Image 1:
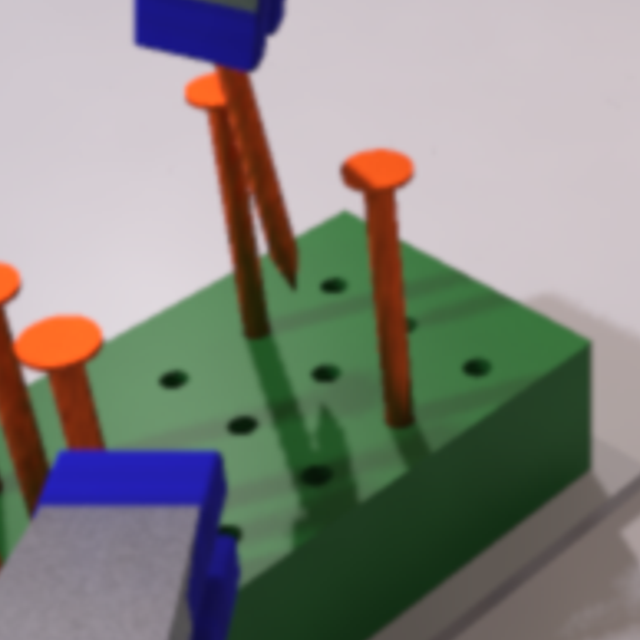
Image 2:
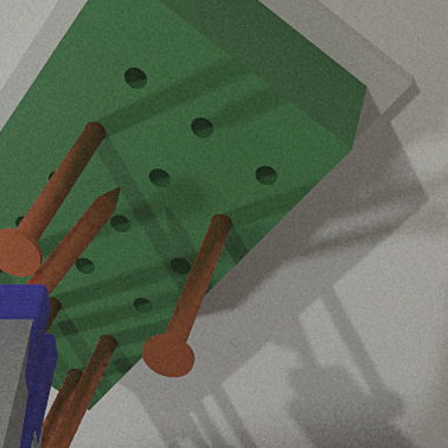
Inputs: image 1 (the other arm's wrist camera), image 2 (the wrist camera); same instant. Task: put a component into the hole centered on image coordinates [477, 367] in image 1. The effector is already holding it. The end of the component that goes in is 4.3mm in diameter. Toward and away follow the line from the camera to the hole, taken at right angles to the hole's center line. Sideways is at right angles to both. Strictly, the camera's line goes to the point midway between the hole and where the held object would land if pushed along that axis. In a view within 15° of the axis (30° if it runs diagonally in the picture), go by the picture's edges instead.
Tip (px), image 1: (294, 290)
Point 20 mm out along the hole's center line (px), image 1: (471, 257)
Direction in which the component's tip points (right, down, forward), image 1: [0.13, 0.77, 0.62]
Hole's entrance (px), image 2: (266, 175)
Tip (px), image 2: (119, 187)
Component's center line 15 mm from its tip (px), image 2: (84, 231)
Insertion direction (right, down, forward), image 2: [0.21, -0.59, 0.78]
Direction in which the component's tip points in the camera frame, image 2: [0.32, -0.57, 0.75]
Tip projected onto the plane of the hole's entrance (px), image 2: (137, 156)
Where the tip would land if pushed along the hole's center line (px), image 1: (303, 353)
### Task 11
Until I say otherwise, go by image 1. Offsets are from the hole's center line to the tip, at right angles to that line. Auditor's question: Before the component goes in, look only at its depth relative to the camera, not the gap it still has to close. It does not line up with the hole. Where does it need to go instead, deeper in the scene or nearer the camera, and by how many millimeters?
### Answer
Nearer the camera, 7 mm
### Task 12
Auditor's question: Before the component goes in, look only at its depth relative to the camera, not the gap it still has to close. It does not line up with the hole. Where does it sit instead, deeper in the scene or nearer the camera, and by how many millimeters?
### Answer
Deeper in the scene, 7 mm
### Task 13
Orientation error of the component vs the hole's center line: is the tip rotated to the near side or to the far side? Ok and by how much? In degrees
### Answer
Near side, 1°
